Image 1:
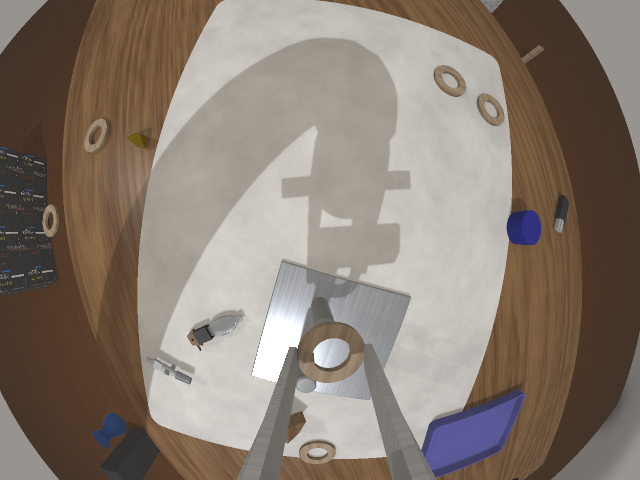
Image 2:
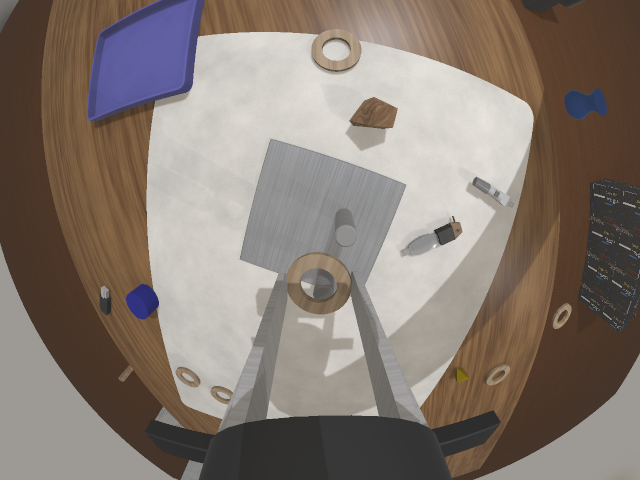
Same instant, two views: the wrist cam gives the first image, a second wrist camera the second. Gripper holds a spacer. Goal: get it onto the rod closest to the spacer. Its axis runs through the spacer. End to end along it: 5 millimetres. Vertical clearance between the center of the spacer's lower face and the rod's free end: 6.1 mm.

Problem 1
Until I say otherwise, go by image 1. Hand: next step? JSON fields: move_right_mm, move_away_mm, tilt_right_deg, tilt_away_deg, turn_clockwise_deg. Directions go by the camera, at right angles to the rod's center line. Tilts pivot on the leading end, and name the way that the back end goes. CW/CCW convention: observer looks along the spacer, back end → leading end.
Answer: {"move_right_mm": -0.1, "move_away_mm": -13.0, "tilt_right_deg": -5, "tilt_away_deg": -4, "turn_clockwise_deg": 0}
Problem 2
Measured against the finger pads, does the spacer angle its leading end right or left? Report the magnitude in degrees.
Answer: Can't tell exactly from this view: somewhere between 34° left and 3° left. A closer look or another angle would help.
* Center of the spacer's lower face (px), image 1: (330, 351)
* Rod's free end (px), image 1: (325, 329)
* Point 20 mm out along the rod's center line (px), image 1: (328, 343)
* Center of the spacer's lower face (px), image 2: (319, 282)
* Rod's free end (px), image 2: (323, 295)
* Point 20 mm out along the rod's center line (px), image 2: (321, 311)
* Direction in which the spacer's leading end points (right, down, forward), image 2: [0.16, -0.26, 0.95]
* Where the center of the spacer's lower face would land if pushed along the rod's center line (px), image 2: (319, 278)
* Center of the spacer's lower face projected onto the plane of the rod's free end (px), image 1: (329, 347)
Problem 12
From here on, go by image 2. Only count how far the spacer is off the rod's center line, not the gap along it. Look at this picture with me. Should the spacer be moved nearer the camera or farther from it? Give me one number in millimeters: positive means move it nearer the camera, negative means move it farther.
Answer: -12.4 mm
